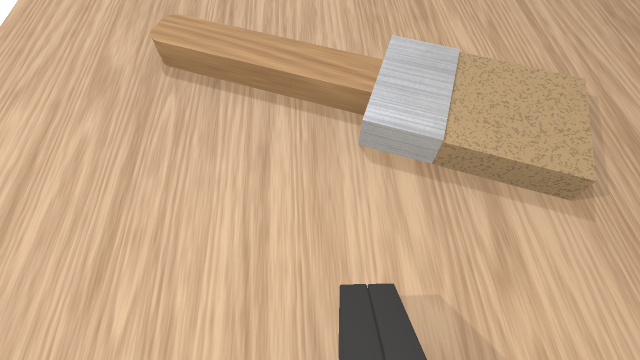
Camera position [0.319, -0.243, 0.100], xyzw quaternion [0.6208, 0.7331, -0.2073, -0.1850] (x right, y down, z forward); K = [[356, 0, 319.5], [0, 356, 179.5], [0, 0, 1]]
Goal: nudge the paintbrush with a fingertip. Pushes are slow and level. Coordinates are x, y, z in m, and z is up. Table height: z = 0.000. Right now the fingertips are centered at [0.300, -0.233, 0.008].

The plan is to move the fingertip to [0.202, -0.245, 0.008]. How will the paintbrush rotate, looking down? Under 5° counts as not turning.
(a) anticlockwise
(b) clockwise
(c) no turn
b

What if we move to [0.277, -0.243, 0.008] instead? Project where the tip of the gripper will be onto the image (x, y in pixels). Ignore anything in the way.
[337, 225]

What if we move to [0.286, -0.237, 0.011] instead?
[358, 258]

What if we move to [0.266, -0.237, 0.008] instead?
[362, 195]
